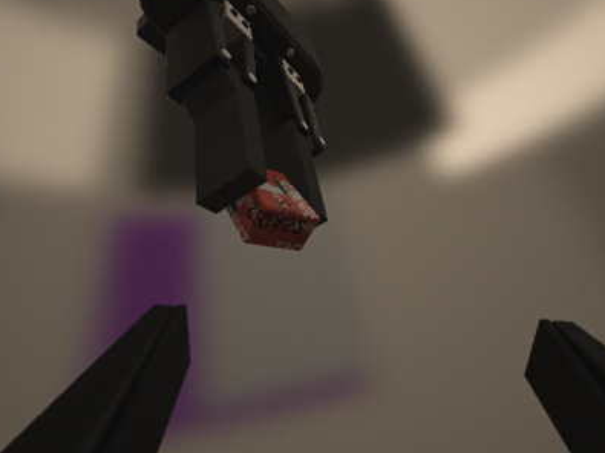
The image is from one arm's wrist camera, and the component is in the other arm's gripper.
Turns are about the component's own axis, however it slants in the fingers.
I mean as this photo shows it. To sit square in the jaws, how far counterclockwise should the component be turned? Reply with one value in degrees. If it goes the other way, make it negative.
-15

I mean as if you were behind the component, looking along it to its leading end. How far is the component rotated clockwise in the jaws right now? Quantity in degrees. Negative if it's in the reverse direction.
15

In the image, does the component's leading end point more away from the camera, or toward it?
toward
